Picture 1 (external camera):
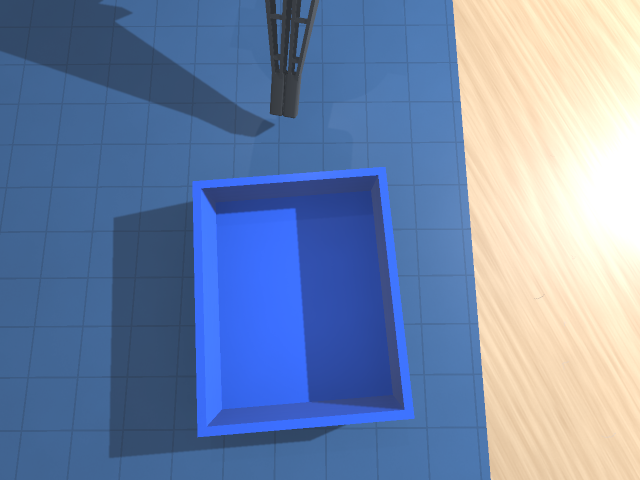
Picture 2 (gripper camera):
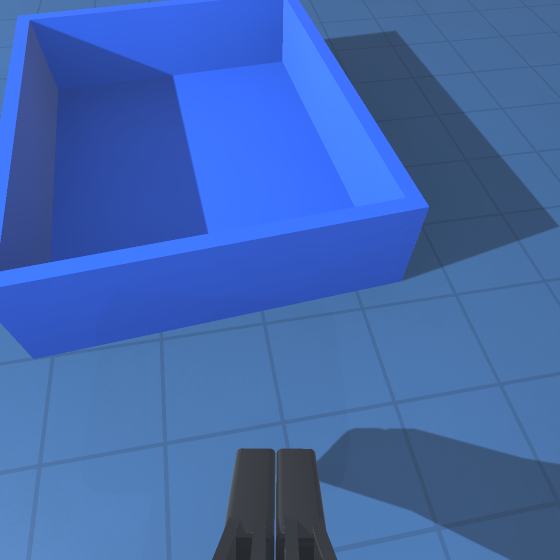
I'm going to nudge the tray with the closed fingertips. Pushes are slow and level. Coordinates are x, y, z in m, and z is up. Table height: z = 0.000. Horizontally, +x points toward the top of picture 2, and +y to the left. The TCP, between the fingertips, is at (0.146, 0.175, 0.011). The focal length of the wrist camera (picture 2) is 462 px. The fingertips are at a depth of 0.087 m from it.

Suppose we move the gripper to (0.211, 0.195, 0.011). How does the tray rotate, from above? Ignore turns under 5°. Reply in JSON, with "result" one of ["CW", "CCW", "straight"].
{"result": "straight"}
